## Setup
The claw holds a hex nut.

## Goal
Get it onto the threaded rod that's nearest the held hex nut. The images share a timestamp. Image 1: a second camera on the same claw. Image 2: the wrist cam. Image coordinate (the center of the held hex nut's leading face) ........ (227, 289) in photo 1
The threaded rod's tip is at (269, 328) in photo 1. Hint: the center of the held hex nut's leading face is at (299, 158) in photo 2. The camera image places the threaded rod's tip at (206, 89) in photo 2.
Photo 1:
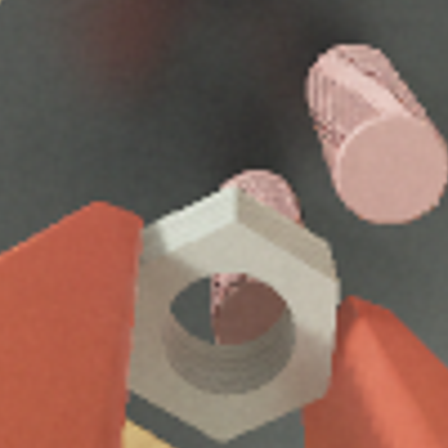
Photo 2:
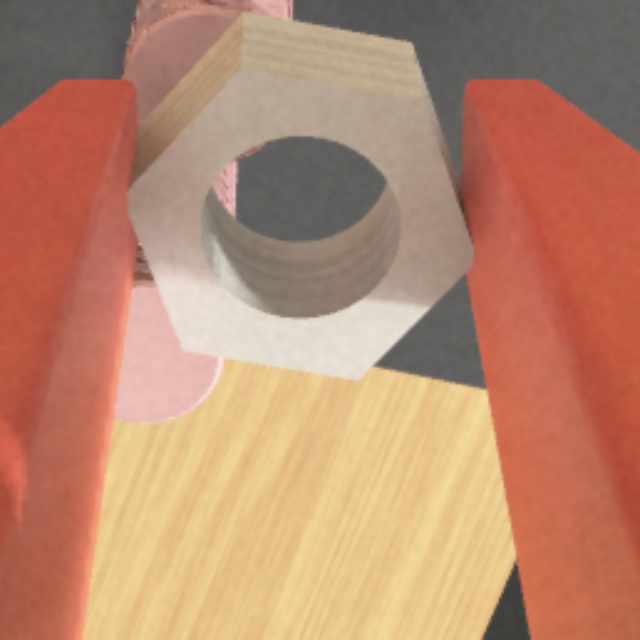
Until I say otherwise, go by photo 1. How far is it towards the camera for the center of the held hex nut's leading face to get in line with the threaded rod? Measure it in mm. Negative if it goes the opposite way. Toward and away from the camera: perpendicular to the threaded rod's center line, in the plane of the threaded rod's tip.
-8
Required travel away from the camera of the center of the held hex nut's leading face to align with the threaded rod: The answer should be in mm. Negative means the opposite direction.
8
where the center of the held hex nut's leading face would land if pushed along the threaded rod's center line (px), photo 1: (226, 276)
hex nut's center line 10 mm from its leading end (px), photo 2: (300, 209)
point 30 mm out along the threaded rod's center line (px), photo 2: (189, 243)
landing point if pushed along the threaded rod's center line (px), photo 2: (298, 139)
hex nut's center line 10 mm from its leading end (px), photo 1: (228, 322)
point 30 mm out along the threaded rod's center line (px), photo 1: (281, 443)
